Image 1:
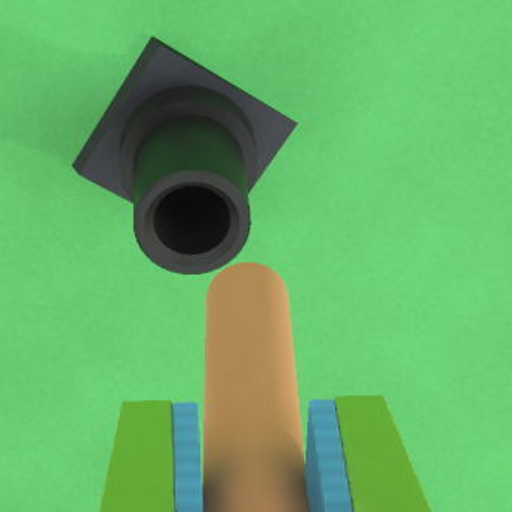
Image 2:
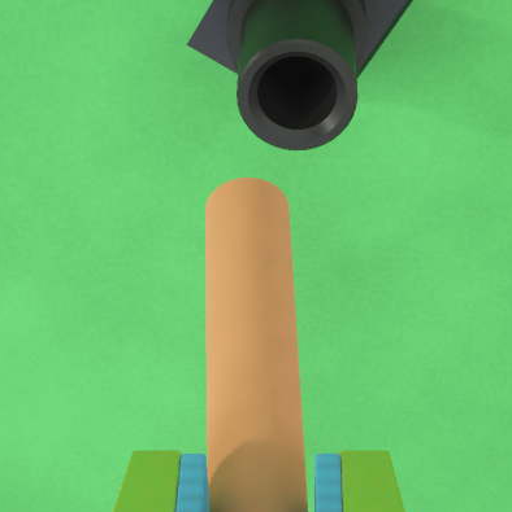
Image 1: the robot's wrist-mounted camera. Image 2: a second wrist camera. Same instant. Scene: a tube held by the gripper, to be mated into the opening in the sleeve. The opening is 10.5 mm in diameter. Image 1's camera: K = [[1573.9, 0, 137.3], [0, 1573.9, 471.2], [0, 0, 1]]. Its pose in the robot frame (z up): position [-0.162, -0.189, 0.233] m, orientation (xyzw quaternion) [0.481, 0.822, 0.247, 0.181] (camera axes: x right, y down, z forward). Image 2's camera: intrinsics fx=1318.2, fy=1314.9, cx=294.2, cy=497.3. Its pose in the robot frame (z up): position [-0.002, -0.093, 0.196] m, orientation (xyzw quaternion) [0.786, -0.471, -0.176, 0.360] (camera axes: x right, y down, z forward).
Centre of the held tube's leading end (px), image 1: [247, 300]
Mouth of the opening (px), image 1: [192, 225]
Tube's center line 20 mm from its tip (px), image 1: [249, 370]
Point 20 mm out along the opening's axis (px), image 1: [197, 303]
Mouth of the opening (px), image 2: [297, 98]
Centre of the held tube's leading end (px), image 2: [247, 210]
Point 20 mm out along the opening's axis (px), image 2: [297, 179]
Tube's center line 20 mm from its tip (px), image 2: [251, 332]
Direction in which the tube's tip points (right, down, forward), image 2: [-0.04, -0.80, 0.59]
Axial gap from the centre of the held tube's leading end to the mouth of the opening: 23.3 mm
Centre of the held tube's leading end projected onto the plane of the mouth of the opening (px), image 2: [251, 113]
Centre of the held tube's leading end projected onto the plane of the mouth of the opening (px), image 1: [236, 209]

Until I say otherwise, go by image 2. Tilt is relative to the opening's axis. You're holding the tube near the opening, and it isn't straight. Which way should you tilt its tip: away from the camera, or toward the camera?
away

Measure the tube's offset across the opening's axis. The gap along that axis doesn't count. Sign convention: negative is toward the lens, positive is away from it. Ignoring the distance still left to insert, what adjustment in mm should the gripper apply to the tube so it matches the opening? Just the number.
-2.4

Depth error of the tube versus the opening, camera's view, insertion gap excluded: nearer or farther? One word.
farther

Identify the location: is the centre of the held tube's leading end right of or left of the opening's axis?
Left

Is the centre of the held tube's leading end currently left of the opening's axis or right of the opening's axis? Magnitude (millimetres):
5.9 mm left

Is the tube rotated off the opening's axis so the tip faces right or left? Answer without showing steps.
Left

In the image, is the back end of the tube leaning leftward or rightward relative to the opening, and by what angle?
Rightward, 3°
